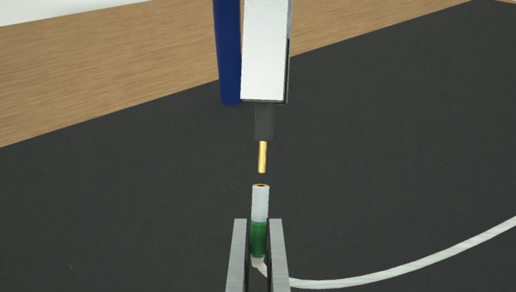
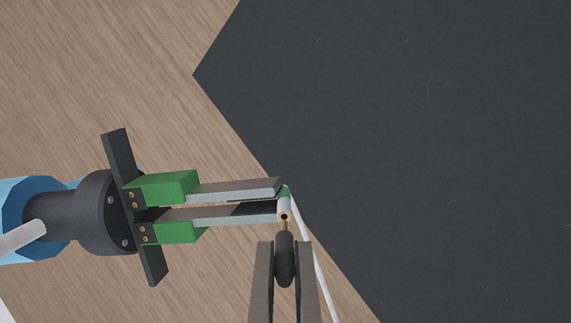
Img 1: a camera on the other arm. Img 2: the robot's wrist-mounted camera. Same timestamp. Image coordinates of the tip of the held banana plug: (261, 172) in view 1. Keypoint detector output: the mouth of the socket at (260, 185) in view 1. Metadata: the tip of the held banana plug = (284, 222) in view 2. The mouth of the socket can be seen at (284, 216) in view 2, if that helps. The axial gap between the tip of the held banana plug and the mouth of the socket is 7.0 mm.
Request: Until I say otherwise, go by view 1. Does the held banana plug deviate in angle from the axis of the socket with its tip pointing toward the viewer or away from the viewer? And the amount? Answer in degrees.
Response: 0 degrees

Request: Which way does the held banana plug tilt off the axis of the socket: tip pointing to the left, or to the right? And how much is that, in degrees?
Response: 0 degrees

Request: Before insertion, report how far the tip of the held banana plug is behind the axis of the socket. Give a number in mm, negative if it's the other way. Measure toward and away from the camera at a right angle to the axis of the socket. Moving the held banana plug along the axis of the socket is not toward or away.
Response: 0.0

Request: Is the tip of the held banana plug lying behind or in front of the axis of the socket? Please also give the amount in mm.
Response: 0.0 mm
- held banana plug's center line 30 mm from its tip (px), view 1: (264, 117)
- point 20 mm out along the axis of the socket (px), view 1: (262, 149)
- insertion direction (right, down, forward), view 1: [-0.05, 1.00, 0.08]
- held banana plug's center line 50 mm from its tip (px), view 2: (284, 273)
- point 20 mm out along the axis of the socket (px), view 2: (284, 233)
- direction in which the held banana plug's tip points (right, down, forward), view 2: [-0.01, -0.32, 0.95]
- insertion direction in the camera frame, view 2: [-0.01, -0.32, 0.95]
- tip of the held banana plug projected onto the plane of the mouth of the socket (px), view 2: (284, 216)
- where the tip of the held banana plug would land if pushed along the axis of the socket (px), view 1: (260, 185)
